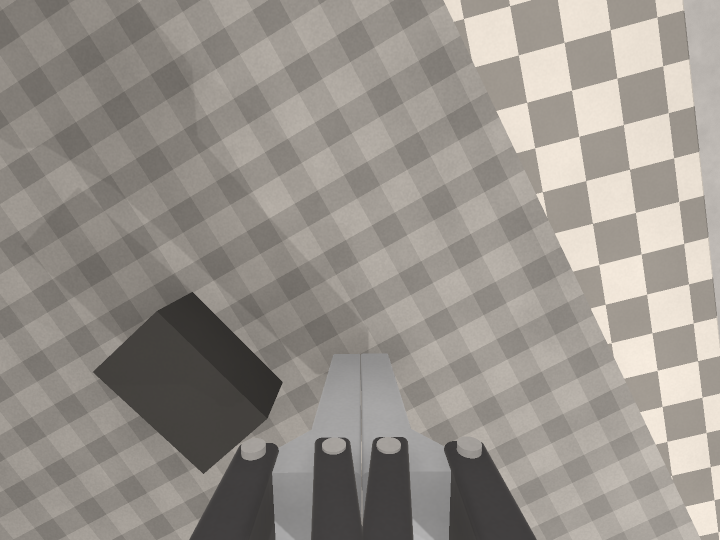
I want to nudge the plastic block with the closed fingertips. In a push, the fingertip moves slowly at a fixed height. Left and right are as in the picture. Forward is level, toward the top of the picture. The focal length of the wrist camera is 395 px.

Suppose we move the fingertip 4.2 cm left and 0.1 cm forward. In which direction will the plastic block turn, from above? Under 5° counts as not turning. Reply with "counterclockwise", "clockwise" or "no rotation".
clockwise
